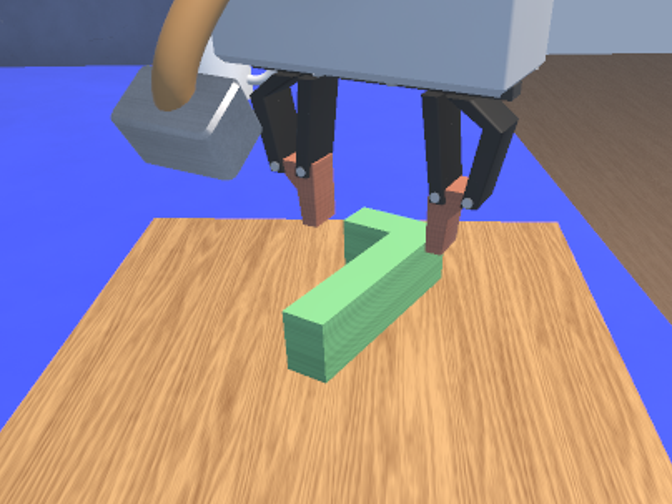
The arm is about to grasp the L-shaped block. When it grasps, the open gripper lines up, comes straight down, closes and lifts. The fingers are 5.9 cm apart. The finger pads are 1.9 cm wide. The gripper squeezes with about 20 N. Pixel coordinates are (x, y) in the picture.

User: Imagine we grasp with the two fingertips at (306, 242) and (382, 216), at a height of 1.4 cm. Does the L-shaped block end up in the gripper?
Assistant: No.
